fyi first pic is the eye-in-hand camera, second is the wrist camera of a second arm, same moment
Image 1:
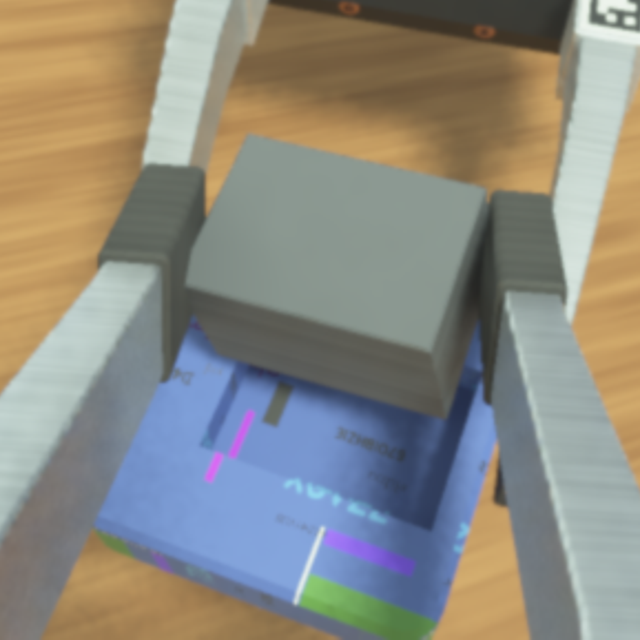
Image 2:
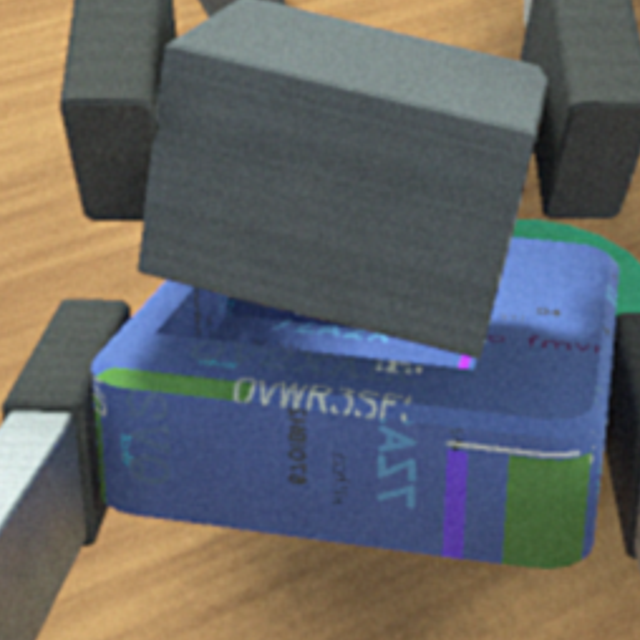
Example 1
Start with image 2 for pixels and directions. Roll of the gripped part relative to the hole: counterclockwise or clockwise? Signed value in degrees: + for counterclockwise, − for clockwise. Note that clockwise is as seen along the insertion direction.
0.7
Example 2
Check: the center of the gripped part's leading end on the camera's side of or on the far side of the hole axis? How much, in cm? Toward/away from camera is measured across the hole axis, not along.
1.26 cm to the camera's side
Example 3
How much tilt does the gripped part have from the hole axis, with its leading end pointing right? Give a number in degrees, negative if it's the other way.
-9.2
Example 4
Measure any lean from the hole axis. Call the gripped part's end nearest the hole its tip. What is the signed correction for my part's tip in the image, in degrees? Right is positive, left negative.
9.2°
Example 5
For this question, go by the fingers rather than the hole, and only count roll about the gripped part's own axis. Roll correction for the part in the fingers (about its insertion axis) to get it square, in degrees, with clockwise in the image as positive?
-15.2°
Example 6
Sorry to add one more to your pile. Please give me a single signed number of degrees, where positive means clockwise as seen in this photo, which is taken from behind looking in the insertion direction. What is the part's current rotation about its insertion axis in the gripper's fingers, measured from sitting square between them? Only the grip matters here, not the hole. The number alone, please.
15.2
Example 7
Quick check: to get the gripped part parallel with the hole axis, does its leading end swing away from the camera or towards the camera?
Towards
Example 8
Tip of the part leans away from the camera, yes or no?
Yes
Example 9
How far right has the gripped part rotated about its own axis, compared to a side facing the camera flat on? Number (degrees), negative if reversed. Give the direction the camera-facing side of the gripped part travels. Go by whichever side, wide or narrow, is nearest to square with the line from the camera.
-8.7
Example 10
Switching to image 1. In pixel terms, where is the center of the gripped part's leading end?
(358, 312)
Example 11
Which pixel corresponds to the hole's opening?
(344, 407)
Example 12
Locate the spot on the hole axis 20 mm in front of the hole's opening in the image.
(345, 365)
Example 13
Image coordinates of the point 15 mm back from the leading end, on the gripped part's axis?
(344, 270)
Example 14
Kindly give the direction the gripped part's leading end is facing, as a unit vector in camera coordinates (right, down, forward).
[0.09, 0.59, 0.80]
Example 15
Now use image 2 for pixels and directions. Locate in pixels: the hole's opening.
(338, 303)
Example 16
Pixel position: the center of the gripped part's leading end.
(334, 270)
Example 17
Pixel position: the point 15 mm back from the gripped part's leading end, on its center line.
(356, 153)
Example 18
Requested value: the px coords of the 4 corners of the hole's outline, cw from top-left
(225, 249), (501, 277), (473, 368), (154, 333)
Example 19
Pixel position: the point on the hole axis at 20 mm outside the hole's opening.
(339, 158)
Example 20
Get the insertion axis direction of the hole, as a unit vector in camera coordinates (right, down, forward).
[-0.04, 0.93, 0.36]
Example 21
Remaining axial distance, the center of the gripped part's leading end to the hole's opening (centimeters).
1.03 cm
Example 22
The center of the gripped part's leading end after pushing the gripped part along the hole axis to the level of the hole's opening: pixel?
(333, 348)
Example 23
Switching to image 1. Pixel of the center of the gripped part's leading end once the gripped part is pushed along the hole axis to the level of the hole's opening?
(357, 335)
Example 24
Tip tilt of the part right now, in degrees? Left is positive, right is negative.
-9.0°
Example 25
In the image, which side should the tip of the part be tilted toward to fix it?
Left
